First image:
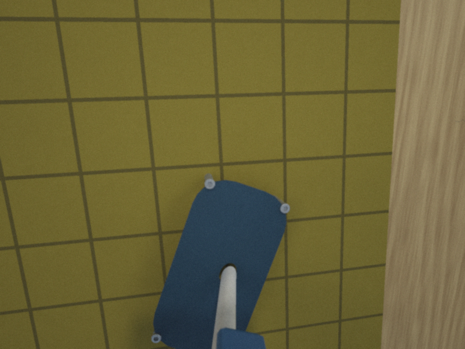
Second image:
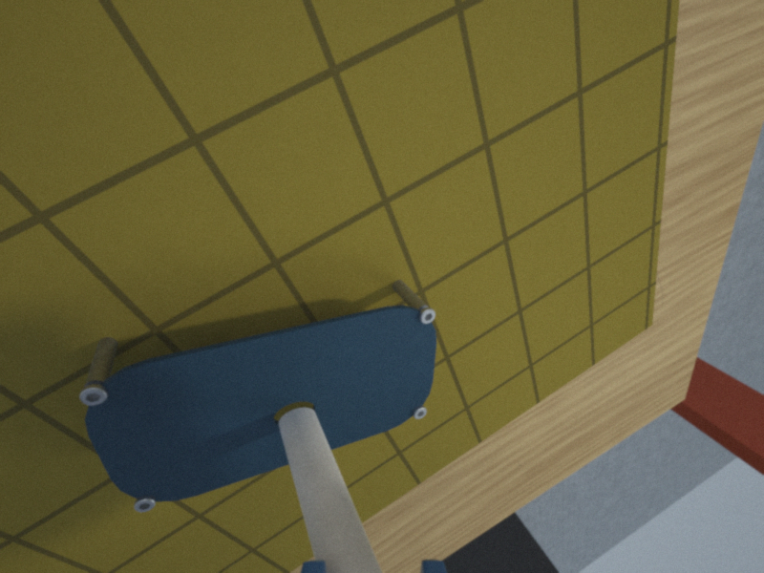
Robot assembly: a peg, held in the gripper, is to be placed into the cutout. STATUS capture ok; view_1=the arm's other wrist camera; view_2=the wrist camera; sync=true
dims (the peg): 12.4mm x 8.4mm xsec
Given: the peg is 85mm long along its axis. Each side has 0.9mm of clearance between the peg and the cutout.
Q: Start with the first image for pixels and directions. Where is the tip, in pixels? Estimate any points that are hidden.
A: (228, 275)
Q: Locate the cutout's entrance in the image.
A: (228, 273)
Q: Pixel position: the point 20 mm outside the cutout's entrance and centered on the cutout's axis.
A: (232, 295)
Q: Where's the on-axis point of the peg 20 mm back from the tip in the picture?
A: (227, 295)
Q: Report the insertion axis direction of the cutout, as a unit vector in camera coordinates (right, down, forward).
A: [-0.13, -0.15, 0.98]
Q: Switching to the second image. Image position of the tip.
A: (296, 418)
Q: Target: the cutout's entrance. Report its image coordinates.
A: (294, 413)
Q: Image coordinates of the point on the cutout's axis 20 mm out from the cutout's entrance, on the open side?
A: (309, 461)
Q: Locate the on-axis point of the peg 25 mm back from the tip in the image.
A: (315, 470)
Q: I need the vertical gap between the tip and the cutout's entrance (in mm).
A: 2.0
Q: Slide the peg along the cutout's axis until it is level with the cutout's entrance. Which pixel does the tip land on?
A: (295, 413)
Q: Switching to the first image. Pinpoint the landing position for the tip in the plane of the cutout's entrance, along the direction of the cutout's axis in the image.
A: (228, 273)
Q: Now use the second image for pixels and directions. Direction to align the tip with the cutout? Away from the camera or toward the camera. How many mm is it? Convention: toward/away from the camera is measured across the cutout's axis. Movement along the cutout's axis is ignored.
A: 0.1 mm toward
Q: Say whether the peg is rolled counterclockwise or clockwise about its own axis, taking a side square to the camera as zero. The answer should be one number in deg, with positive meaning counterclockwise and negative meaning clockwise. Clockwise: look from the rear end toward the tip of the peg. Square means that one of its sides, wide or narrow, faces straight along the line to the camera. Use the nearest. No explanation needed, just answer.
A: -7.8
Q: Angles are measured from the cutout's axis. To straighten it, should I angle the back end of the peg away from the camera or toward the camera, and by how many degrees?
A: Away from the camera, 9.2 degrees
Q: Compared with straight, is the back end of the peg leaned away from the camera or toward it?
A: Toward the camera
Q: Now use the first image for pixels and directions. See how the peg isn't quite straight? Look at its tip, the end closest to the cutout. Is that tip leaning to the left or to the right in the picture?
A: Right
